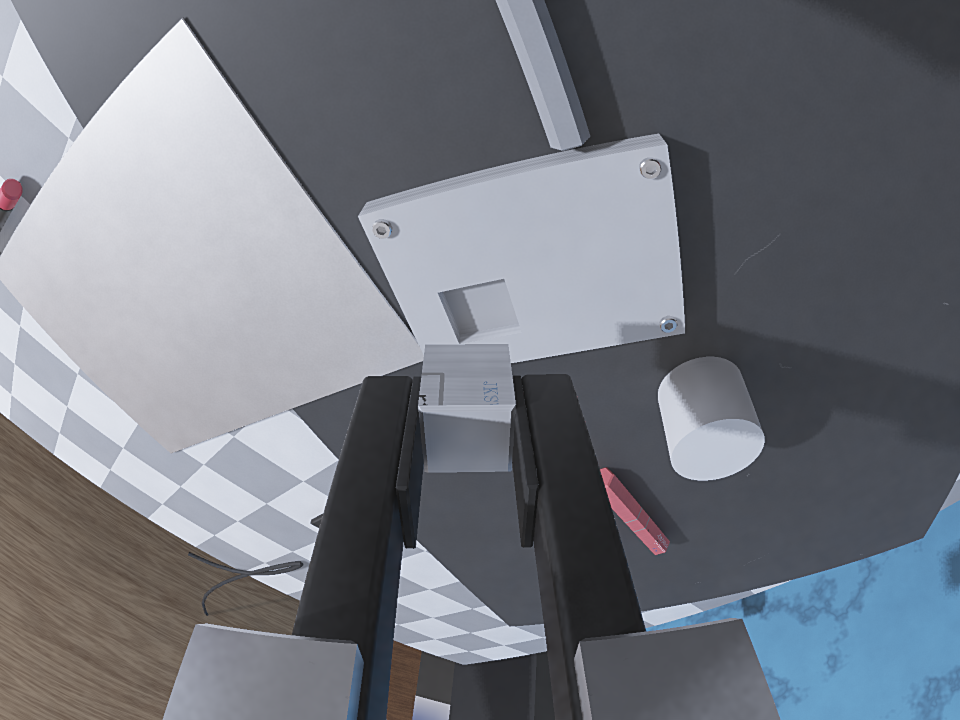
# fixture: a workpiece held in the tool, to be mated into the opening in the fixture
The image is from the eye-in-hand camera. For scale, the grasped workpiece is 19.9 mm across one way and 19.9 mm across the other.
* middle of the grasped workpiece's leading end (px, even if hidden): (467, 375)
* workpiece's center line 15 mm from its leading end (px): (467, 414)
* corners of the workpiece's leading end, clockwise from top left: (429, 345), (503, 345), (501, 402), (433, 403)
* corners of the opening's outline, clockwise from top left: (437, 292), (504, 278), (521, 332), (459, 344)
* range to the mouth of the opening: 15.9 cm
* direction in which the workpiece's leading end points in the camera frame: [-0.02, -0.57, 0.82]
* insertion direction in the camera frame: [0.08, -0.67, 0.74]
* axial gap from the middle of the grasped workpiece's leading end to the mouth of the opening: 33.7 mm
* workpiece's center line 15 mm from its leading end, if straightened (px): (460, 420)
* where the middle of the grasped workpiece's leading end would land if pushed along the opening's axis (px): (478, 297)
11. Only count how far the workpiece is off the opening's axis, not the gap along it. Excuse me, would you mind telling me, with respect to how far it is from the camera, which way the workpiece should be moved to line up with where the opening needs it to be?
Farther from the camera
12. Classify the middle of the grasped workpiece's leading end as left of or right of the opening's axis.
left
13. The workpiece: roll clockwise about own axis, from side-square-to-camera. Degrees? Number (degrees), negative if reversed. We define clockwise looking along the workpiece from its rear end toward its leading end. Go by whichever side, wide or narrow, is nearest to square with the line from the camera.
0
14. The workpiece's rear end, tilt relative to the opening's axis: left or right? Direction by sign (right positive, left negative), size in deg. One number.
5
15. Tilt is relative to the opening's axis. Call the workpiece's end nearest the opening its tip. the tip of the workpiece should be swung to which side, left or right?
right
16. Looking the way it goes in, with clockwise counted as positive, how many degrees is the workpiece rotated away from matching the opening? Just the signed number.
+17
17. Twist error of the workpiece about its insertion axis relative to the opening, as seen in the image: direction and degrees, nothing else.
clockwise 17°
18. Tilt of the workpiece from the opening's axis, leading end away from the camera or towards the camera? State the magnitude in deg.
8° away
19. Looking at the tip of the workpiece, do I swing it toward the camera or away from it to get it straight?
Toward
